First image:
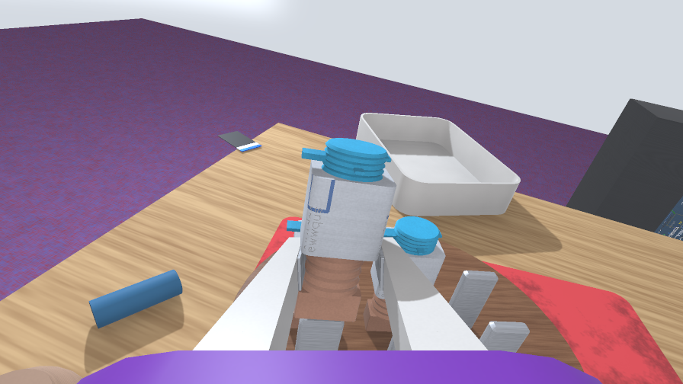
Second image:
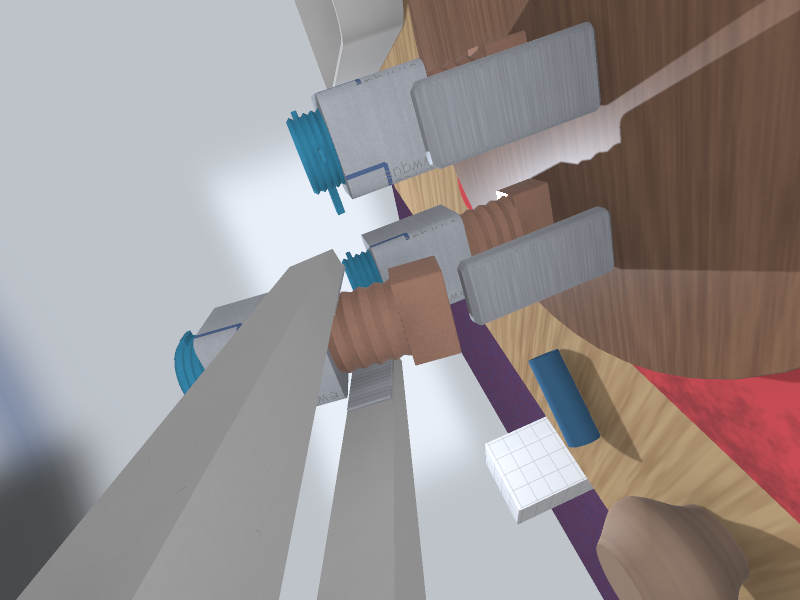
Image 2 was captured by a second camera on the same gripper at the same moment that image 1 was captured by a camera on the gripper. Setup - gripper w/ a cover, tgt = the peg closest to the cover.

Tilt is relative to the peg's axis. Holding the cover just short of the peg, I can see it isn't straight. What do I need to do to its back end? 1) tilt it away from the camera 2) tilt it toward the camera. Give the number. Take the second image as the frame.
2

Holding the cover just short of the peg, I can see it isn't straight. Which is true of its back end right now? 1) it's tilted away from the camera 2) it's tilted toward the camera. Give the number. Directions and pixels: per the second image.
1

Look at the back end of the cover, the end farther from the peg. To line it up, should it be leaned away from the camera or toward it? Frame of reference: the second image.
Toward it

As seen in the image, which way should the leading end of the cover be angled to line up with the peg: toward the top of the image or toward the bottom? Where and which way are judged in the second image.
top

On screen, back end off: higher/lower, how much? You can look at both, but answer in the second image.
Higher, 6°
